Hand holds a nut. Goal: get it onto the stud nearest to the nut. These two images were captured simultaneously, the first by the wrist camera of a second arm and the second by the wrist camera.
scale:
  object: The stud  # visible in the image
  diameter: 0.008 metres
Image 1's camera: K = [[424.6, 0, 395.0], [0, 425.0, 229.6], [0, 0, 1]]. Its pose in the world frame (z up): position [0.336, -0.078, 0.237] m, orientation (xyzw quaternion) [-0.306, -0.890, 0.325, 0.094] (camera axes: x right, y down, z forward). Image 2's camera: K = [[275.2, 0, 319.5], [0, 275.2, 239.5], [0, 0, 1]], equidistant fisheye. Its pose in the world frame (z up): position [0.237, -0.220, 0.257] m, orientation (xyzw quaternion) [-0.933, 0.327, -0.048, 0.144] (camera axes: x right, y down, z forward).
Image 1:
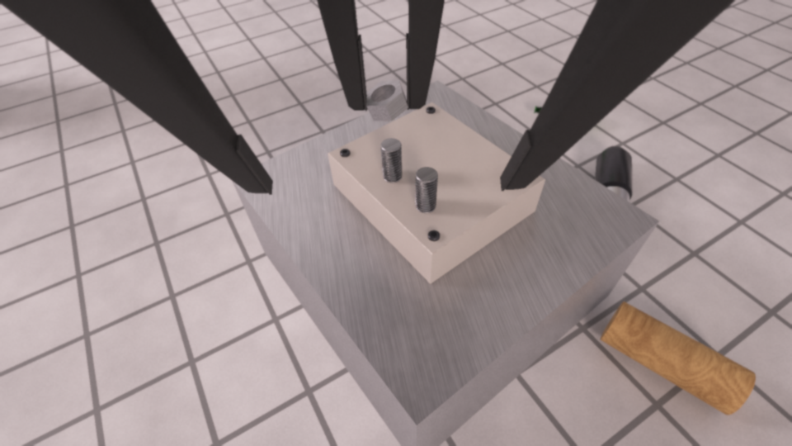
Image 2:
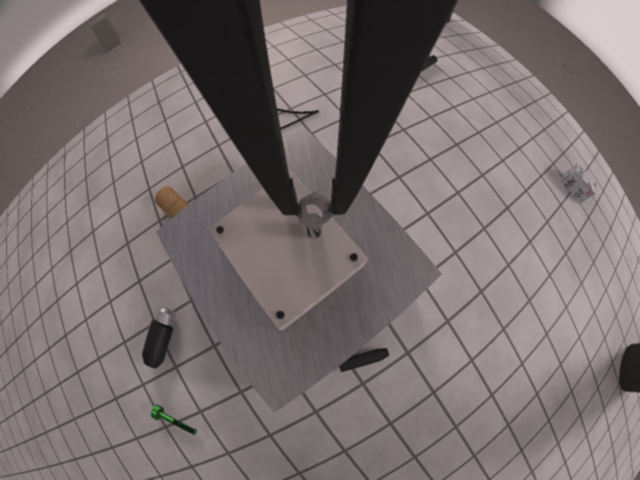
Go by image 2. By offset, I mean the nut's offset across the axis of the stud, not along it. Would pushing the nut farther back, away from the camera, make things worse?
No
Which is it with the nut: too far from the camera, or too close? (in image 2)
Too close to the camera, 2.6 mm.
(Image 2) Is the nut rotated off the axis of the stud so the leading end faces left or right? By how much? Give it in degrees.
Left, 18 degrees
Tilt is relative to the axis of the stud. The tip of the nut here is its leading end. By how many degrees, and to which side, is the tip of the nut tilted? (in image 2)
18° to the left
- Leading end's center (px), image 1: (389, 108)
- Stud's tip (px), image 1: (390, 144)
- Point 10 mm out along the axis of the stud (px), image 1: (389, 121)
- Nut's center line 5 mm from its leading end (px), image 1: (384, 97)
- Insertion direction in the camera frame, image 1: [0.03, 0.64, 0.77]
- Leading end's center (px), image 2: (312, 214)
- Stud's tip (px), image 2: (313, 220)
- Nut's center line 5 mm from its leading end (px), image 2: (315, 209)
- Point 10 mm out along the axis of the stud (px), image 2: (312, 211)
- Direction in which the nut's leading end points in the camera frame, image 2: [-0.30, 0.31, 0.90]
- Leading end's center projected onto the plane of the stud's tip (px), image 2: (313, 225)
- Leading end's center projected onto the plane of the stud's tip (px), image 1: (391, 139)
